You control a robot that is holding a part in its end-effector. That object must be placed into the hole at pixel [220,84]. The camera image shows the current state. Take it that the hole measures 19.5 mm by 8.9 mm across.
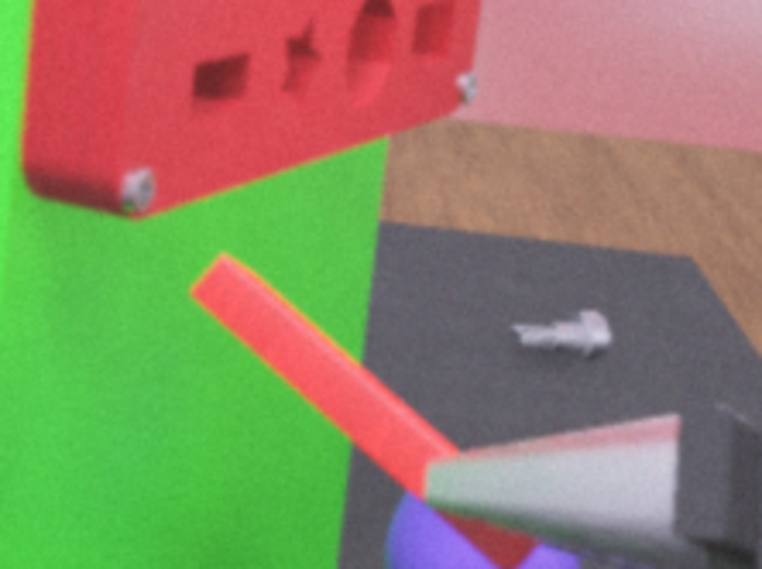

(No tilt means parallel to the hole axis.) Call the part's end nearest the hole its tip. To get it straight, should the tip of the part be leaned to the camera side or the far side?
Lean it 5° to the far side.

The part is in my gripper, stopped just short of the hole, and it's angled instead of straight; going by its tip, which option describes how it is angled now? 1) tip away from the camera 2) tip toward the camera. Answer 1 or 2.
2

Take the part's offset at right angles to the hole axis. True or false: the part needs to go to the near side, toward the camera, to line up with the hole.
True

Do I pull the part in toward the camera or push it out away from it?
Pull it in toward the camera, 6.4 mm.

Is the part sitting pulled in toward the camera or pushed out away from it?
Pushed out away from the camera, 6.4 mm.

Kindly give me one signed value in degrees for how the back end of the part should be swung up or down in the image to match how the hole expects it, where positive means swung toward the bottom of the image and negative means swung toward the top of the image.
-27°

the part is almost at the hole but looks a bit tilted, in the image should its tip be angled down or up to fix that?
its tip should be angled down.

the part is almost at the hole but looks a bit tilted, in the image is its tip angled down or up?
its tip is angled up.

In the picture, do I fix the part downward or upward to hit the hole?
Fix it upward in the picture.

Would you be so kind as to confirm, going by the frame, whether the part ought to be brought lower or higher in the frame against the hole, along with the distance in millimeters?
Higher, 30.7 mm

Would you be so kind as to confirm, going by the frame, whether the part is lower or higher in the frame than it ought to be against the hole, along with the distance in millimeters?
Lower, 30.7 mm
